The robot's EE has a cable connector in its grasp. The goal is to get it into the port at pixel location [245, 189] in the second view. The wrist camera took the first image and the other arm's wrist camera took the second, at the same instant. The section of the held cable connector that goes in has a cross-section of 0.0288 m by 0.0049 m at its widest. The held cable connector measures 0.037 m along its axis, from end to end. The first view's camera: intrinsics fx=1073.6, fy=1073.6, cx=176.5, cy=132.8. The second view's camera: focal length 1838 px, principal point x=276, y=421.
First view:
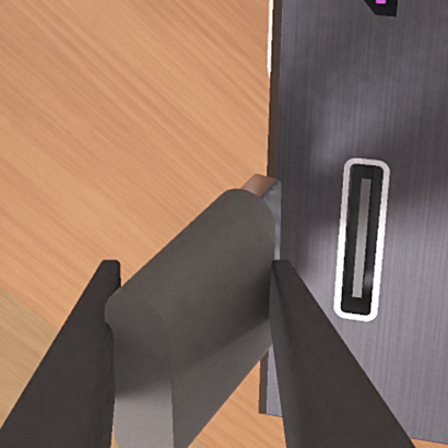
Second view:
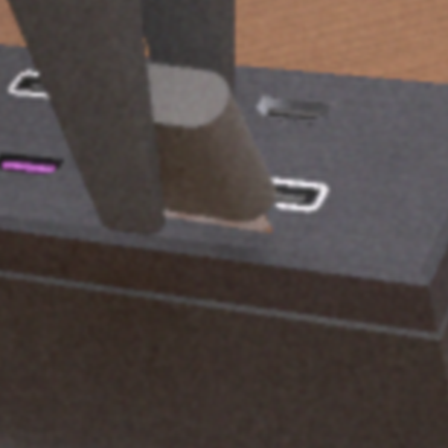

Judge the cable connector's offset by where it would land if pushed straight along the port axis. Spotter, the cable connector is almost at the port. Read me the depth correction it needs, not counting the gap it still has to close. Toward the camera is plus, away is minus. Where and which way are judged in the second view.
-11.8 mm
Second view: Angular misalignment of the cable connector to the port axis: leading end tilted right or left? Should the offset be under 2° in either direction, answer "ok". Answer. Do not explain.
right
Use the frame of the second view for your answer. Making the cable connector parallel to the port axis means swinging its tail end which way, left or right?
right
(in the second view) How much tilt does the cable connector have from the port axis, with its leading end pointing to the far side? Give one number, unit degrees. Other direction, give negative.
16.6
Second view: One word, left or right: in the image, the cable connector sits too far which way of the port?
left
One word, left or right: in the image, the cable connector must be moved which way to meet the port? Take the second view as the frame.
right
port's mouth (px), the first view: x=360, y=242
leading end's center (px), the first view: x=266, y=251
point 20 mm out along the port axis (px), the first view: x=347, y=309
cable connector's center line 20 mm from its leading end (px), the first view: x=204, y=317
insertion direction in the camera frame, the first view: [0.25, -0.42, 0.87]
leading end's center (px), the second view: x=202, y=209
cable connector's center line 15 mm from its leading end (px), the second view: x=178, y=164
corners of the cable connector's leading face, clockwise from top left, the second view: x=134, y=186, x=281, y=209, x=273, y=233, x=125, y=210
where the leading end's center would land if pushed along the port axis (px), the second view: x=211, y=241
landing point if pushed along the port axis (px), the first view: x=274, y=227
